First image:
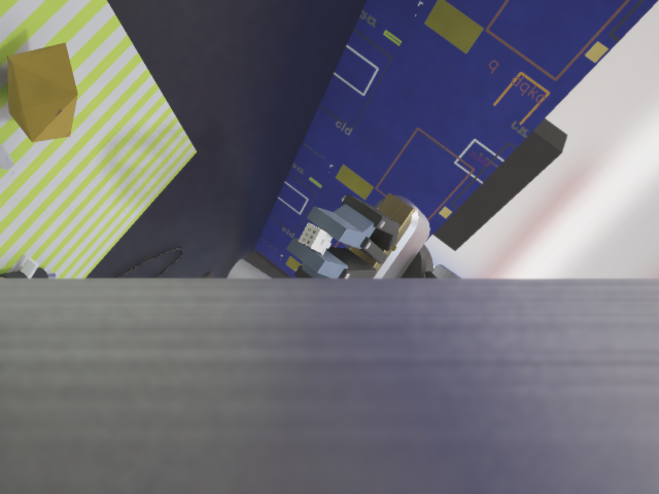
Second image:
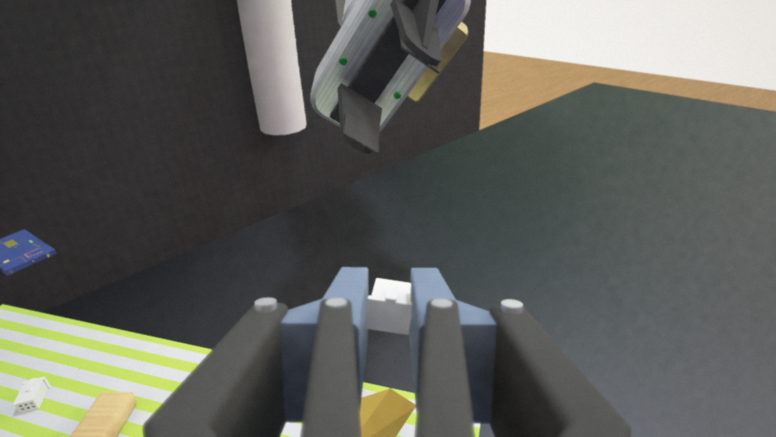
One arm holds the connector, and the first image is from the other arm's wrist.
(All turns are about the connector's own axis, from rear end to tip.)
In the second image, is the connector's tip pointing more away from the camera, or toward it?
Away
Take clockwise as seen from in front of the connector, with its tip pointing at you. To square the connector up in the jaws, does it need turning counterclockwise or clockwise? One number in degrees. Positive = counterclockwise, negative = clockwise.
-7
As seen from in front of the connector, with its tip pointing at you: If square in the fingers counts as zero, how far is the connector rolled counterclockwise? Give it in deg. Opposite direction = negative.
7
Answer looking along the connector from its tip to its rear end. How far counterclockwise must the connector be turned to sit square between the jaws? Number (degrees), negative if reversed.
-7
